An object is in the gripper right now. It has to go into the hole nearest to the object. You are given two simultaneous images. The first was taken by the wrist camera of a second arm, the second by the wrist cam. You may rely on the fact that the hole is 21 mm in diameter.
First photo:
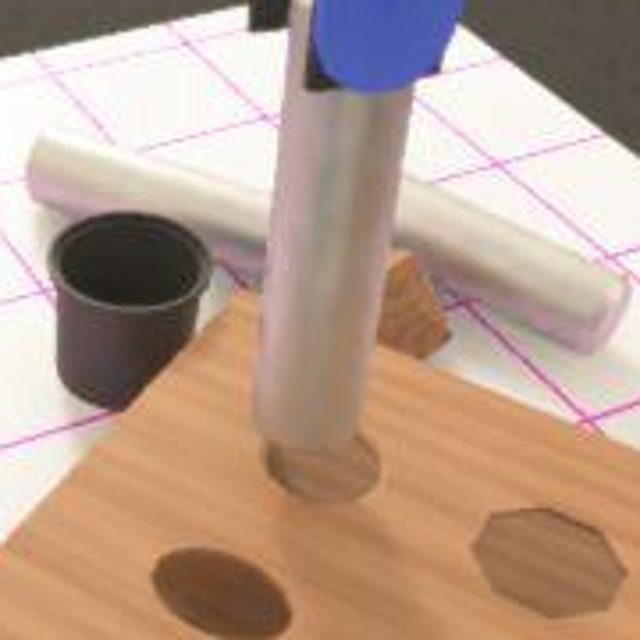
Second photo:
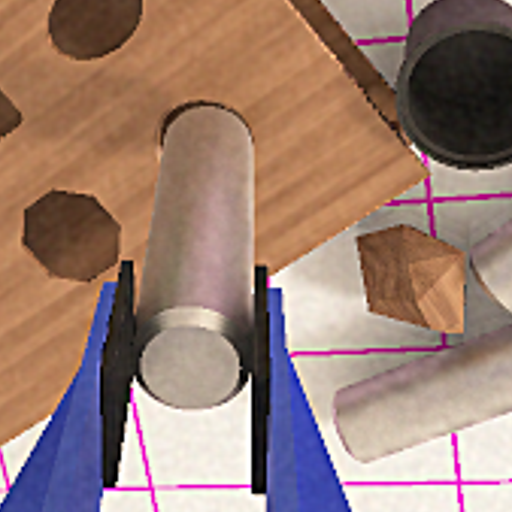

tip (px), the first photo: (304, 425)
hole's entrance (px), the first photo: (323, 460)
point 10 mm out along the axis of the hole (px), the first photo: (332, 420)
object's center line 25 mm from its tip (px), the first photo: (319, 308)
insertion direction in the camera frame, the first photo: [-0.02, 0.71, 0.71]
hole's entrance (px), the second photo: (203, 143)
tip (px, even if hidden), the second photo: (208, 143)
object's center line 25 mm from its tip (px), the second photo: (203, 196)
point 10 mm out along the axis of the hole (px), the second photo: (196, 163)
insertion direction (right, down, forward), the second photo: [0.16, -0.35, 0.92]
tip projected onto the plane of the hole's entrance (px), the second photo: (212, 128)
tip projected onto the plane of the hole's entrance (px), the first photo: (298, 456)
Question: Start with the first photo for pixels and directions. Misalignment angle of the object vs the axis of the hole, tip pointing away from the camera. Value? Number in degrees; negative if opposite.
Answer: -5
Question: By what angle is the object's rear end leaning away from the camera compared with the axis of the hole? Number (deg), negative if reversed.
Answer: +5
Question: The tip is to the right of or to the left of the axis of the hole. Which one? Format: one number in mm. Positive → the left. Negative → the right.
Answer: +4.6
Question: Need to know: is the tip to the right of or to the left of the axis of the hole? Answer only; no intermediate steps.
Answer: left
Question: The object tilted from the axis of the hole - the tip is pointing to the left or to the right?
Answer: right
